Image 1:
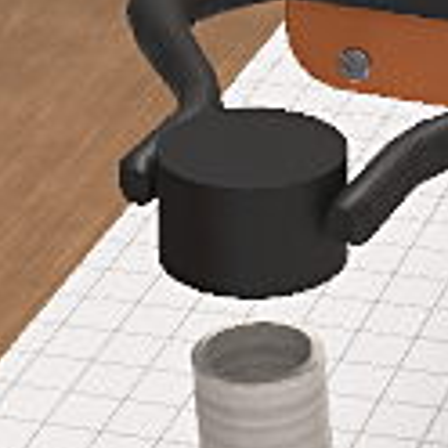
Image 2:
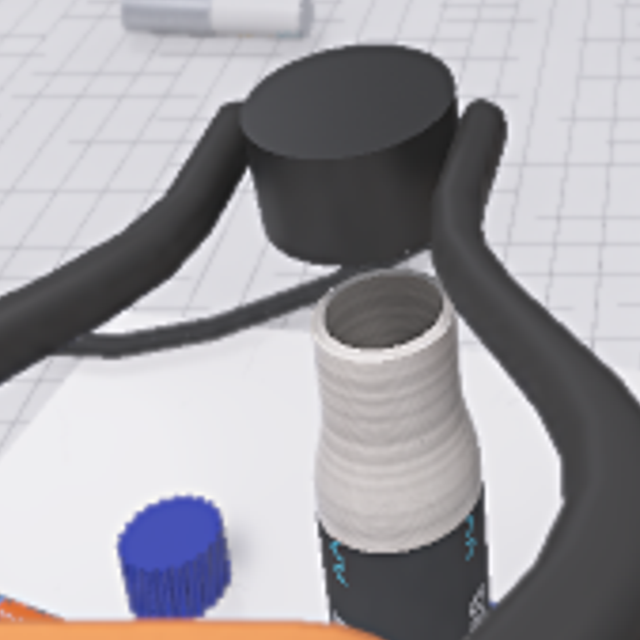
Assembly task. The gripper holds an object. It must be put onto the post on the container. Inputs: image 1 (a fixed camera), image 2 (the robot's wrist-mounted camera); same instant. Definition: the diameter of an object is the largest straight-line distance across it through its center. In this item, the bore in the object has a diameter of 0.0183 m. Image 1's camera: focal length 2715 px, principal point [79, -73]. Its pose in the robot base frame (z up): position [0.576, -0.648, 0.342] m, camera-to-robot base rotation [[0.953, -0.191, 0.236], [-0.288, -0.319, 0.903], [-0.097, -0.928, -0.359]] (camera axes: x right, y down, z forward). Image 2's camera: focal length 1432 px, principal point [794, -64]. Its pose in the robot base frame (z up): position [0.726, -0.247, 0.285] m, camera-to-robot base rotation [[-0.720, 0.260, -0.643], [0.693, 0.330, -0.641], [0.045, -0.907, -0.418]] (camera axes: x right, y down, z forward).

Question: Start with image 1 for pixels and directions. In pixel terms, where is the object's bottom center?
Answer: [253, 255]
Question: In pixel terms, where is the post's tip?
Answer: [257, 350]
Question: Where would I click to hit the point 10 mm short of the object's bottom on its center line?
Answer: [252, 179]
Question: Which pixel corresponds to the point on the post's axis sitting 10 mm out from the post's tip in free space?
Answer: [251, 277]
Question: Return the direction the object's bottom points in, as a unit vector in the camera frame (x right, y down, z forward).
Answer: [0.04, 0.94, 0.34]
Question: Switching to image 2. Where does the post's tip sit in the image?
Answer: [383, 310]
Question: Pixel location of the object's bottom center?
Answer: [367, 202]
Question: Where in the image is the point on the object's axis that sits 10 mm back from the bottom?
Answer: [354, 129]
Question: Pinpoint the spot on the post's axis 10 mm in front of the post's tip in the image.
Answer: [377, 240]
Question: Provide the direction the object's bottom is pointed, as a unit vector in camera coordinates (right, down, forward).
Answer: [0.00, 0.89, 0.46]
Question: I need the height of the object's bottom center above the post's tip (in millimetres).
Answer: 14.0 mm
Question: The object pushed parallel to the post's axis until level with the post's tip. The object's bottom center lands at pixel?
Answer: [376, 301]
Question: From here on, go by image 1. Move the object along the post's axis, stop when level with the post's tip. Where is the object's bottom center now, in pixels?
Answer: [262, 357]
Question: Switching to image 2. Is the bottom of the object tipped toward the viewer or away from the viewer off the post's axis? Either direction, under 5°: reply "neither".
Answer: neither
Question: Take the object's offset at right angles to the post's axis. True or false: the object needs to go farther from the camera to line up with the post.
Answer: False
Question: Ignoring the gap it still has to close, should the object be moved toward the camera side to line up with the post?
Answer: Yes
